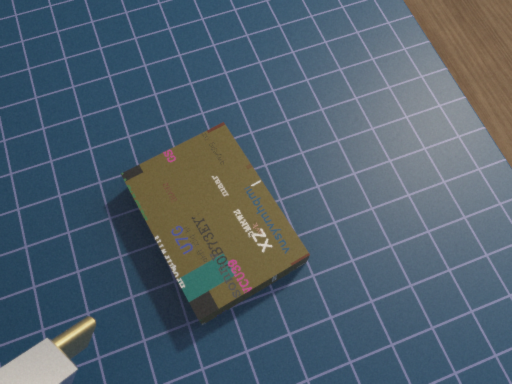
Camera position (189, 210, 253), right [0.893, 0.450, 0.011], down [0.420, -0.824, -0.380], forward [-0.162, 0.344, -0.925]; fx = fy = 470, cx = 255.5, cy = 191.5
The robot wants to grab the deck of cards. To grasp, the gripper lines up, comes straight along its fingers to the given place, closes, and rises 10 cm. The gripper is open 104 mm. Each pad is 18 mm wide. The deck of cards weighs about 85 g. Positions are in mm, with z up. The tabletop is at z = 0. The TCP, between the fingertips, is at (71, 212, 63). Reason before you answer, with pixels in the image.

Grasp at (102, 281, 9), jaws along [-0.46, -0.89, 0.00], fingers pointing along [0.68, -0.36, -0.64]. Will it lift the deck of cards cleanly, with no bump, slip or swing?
Open fingertips: (86, 239) and (244, 140)
Their height above the table: 9 mm
Way in: clear.
The fingers overlap it by 20 mm from their tips.
Width at the pads: 64 mm
Once gripped, the pads press on it head-on.
Weight: about 85 g
Center of mass: (213, 218)
The pads can hold that.
Answer: Yes
